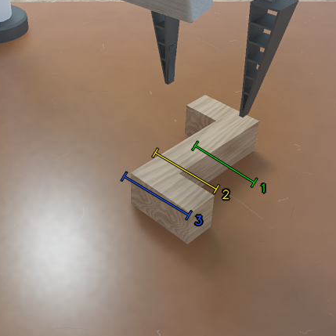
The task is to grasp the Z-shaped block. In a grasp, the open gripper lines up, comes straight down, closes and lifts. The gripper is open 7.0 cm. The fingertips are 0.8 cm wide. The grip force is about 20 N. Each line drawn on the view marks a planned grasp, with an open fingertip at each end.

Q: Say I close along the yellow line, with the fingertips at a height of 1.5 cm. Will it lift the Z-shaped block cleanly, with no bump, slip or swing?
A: Yes.
